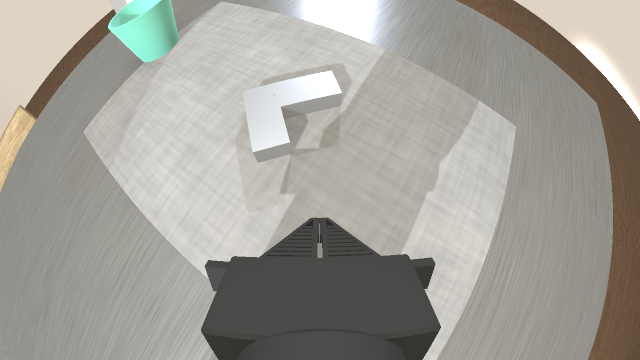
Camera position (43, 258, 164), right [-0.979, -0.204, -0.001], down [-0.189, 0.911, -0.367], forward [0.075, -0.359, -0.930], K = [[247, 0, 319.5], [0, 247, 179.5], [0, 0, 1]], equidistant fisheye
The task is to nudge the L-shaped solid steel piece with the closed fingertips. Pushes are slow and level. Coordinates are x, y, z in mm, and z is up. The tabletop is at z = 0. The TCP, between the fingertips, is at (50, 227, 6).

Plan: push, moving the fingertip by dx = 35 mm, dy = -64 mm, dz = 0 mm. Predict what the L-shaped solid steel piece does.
It slides along with almost no turn.

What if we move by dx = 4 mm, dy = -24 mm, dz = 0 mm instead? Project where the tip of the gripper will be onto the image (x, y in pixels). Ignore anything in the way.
(320, 186)

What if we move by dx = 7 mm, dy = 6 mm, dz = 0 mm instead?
(306, 229)

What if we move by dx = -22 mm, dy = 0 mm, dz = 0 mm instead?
(353, 228)

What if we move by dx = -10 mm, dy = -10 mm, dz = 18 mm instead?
(340, 202)

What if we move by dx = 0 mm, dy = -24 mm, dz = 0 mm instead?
(326, 187)
